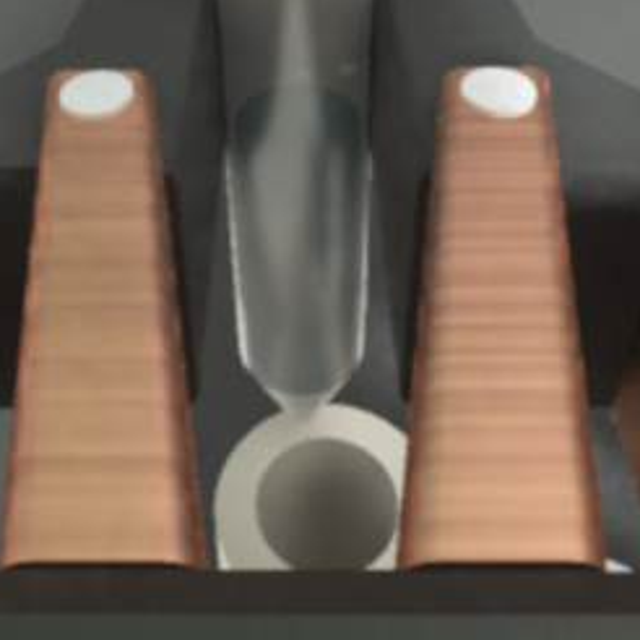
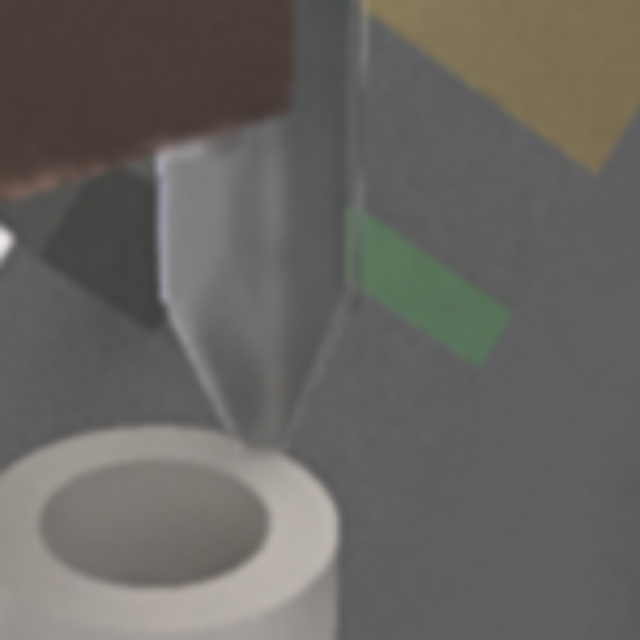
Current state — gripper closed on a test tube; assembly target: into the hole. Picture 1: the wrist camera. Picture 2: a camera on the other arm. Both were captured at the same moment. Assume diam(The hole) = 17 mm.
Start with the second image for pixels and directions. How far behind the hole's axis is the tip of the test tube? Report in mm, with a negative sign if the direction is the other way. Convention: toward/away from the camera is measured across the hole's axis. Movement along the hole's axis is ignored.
9.9
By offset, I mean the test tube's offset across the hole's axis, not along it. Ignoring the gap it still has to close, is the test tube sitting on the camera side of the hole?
No
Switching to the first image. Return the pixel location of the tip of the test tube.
[302, 409]
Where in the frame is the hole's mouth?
[327, 503]
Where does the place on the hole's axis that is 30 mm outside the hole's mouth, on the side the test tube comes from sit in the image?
[329, 334]
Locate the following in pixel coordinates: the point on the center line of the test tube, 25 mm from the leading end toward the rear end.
[300, 275]
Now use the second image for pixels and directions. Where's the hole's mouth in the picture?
[154, 520]
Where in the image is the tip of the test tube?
[261, 448]
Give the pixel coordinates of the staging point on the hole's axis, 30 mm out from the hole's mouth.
[150, 133]
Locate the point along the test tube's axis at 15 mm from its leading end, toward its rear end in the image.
[260, 271]
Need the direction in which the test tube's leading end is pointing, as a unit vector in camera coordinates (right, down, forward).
[0.02, 0.96, 0.29]
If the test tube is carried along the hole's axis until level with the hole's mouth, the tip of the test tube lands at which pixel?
[261, 450]
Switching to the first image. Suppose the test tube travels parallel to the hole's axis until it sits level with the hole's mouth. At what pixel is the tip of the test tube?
[302, 410]
